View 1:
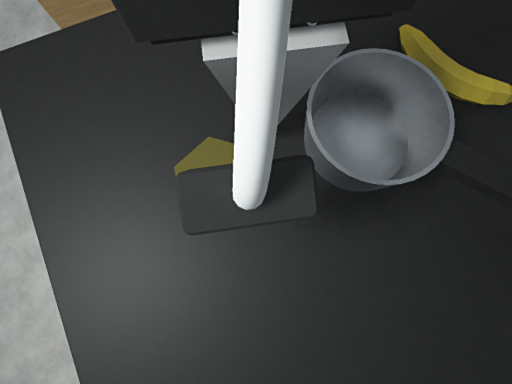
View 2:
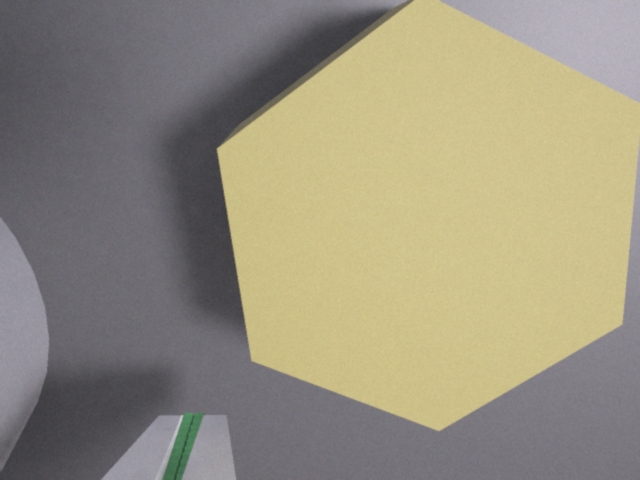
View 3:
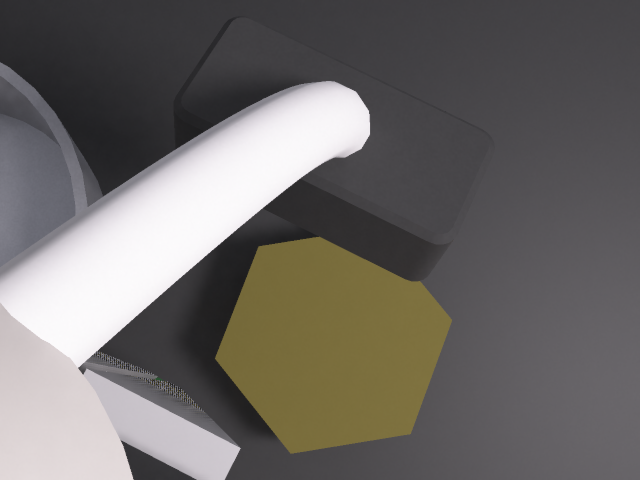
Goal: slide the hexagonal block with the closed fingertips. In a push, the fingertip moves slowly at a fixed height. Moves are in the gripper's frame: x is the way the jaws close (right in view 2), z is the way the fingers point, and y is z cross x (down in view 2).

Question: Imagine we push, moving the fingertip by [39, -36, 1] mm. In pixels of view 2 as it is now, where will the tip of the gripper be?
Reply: [403, 258]

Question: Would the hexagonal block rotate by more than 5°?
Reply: No.

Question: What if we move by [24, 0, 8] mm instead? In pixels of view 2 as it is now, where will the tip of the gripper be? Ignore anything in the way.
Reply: [317, 403]

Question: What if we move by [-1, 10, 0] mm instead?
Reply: [194, 467]

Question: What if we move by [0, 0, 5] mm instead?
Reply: [200, 413]

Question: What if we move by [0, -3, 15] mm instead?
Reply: [208, 373]

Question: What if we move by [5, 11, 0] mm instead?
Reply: [225, 470]
